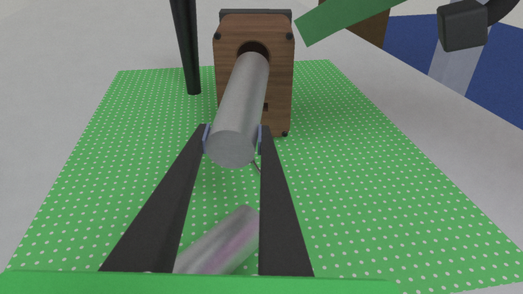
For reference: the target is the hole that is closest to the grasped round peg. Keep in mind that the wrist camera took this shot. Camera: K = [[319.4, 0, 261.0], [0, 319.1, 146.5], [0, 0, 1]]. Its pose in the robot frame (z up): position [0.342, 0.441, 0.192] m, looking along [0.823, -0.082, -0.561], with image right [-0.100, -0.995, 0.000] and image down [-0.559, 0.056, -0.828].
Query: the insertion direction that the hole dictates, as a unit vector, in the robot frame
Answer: [0.99, -0.11, 0.00]
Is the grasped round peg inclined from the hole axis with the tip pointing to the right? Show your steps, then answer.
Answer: Tip at [252, 68]
50 mm back along its center line: [244, 97]
If it were straight, that would be at [249, 91]
The difference has a component of 4.8 px to the left
At about 1.32 px/mm, that's 4.8 / 1.32 = 3.6 mm
Its back end leans asin(3.6 / 50) = 4° that way, so its tip points to the right
So: Yes
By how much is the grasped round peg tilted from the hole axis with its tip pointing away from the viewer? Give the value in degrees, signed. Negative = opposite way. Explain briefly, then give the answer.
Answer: Tip at [252, 68]
50 mm back along its center line: [244, 97]
If it were straight, that would be at [249, 91]
The difference has a component of 6.1 px away from the viewer
At about 1.2 px/mm, that's 6.1 / 1.2 = 5.1 mm
Its back end leans asin(5.1 / 50) = 6° that way, so its tip points toward the viewer
So: -6
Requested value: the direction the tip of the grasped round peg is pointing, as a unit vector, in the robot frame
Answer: [0.98, -0.20, 0.09]
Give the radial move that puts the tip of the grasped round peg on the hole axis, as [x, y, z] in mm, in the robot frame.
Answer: [0.0, 0.1, 1.6]
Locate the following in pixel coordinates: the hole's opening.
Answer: [252, 58]
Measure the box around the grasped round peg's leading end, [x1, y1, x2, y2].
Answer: [235, 51, 269, 83]
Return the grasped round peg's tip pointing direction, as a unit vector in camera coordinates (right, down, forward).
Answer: [0.10, -0.63, 0.77]
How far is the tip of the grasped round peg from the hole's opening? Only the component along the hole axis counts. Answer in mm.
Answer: Unclear from this far: roughly 0 to 30 mm. A closer look would help.
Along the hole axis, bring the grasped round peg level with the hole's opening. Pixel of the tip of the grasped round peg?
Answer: [252, 60]
